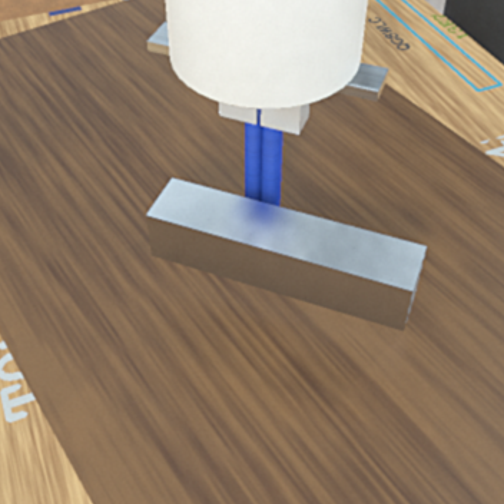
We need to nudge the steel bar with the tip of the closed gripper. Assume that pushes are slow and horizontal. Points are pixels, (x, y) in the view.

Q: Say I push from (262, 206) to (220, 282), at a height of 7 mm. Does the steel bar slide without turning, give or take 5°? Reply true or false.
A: false
